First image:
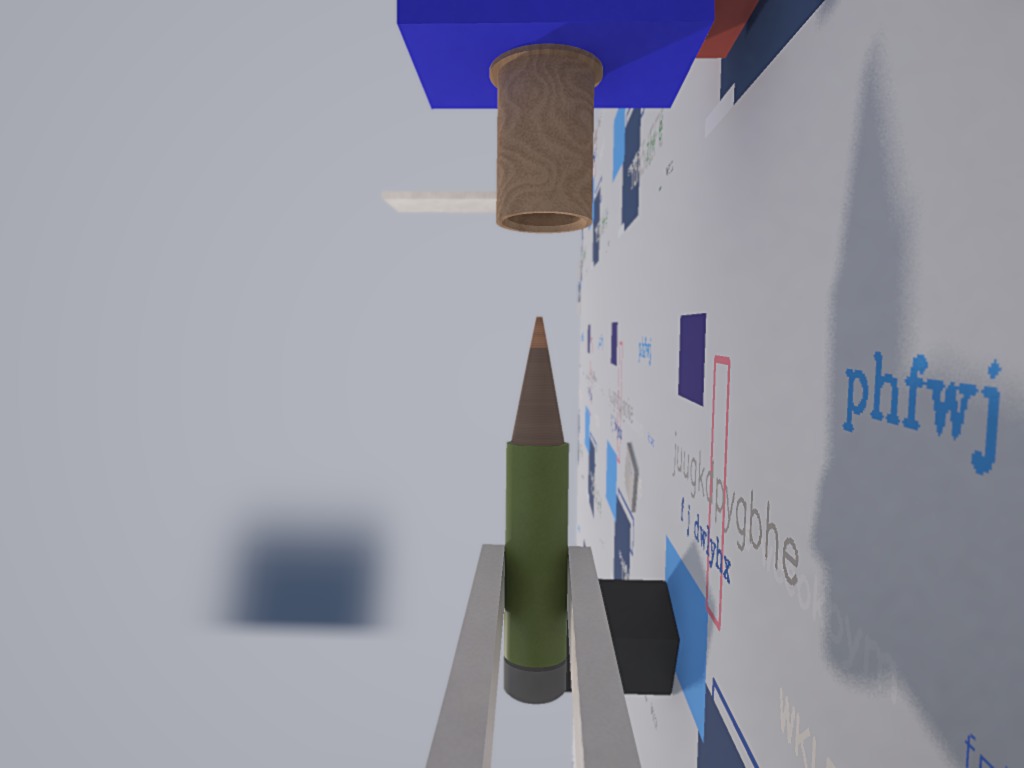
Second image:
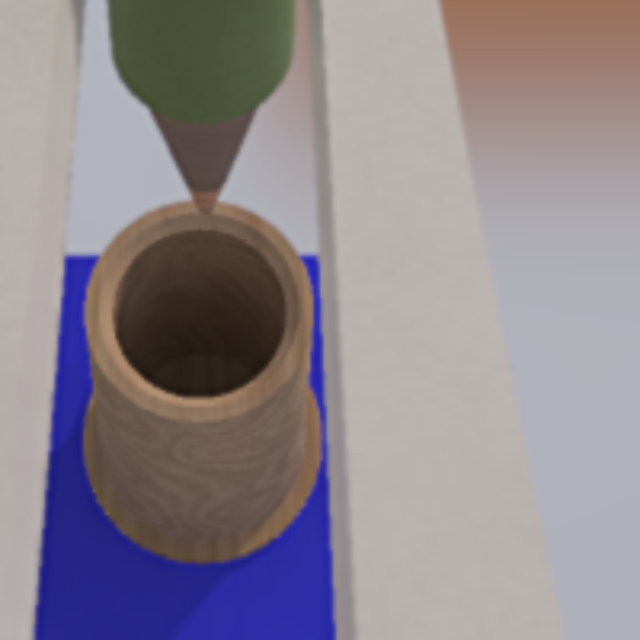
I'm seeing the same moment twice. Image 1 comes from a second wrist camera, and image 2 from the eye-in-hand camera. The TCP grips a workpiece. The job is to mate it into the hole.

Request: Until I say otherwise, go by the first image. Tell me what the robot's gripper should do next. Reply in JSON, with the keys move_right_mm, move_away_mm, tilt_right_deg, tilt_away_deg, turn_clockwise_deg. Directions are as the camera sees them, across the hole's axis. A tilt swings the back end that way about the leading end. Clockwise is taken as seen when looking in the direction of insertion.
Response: {"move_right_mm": 0.8, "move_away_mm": 0.1, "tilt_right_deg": 0, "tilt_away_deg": 0, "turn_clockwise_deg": 0}

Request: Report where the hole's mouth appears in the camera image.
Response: (544, 223)

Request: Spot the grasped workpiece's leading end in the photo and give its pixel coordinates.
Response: (539, 316)

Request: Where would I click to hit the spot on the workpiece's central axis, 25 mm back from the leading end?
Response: (538, 418)

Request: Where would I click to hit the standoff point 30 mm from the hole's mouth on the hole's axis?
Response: (542, 345)

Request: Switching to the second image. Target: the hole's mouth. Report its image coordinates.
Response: (199, 306)

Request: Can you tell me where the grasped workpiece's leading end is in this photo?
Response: (205, 207)

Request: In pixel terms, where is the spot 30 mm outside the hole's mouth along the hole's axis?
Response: (195, 171)

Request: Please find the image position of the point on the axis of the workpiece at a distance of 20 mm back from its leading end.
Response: (203, 103)

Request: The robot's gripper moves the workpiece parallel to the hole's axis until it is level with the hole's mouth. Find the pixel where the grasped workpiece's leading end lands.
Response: (207, 307)

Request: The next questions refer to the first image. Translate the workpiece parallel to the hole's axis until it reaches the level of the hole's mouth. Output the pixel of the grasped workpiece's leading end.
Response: (540, 223)

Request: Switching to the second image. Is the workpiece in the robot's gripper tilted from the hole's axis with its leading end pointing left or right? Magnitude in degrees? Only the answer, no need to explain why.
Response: 0°
